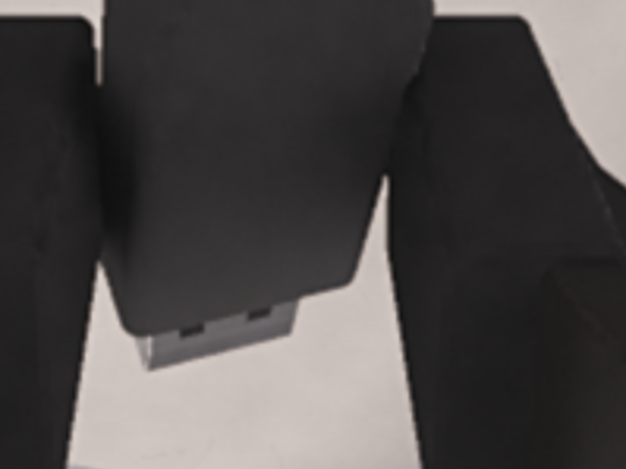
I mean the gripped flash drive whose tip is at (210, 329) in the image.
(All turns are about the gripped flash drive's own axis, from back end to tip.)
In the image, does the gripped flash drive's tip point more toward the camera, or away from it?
Away

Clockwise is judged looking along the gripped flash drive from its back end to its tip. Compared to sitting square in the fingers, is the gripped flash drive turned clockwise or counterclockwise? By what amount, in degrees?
Counterclockwise, 18°

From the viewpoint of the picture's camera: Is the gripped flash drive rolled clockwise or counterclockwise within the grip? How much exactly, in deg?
Counterclockwise, 18°

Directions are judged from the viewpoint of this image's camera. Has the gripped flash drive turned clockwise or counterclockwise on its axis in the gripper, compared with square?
Counterclockwise
